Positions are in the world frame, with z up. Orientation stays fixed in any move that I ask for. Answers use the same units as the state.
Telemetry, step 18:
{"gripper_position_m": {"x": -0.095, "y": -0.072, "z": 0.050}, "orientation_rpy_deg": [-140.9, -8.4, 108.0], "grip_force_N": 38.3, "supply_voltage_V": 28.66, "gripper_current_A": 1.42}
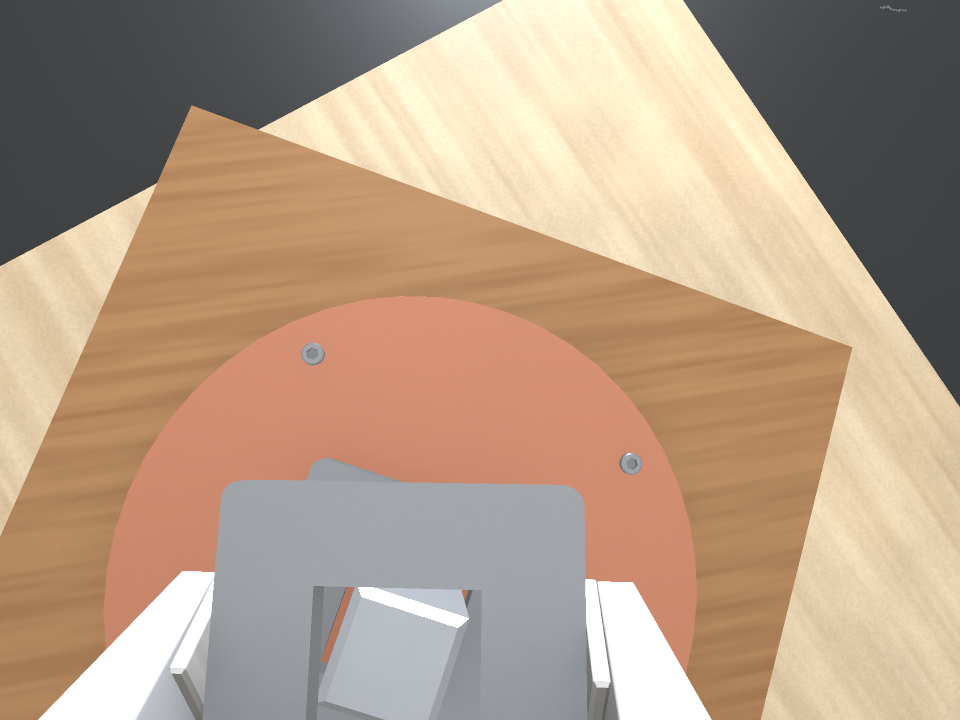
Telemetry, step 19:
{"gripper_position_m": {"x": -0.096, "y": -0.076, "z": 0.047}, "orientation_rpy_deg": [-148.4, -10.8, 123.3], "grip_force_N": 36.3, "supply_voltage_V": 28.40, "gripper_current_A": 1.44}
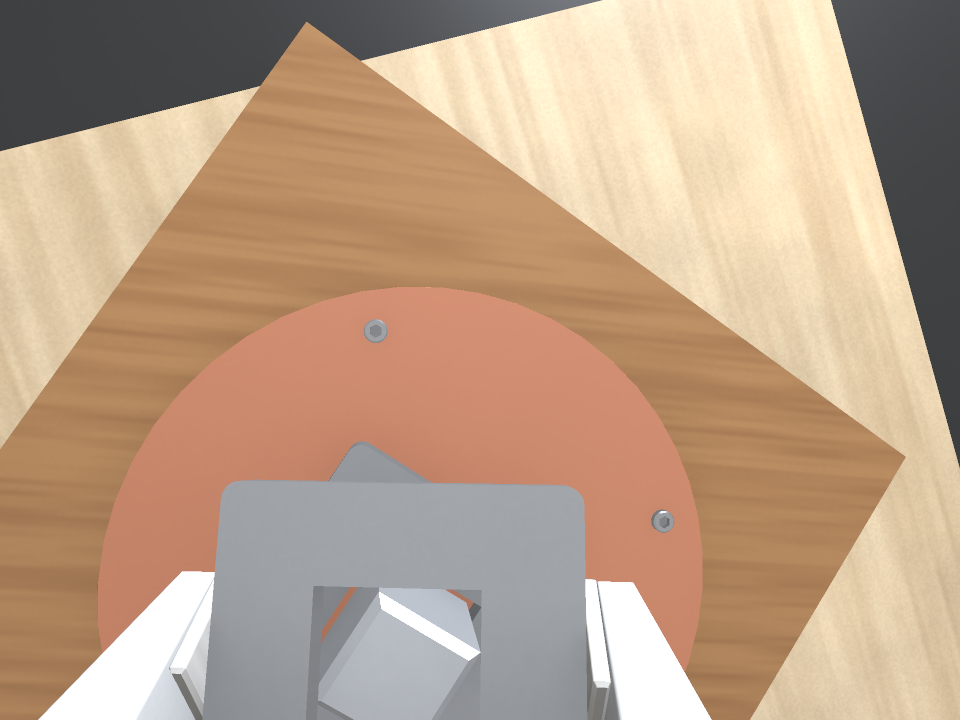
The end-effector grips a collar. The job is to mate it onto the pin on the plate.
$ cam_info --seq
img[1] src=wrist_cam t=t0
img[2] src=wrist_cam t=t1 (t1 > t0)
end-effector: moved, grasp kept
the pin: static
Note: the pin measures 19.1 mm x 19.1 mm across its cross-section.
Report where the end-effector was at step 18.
{"x": -0.095, "y": -0.072, "z": 0.050}

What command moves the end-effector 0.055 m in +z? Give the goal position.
{"x": -0.096, "y": -0.076, "z": 0.102}
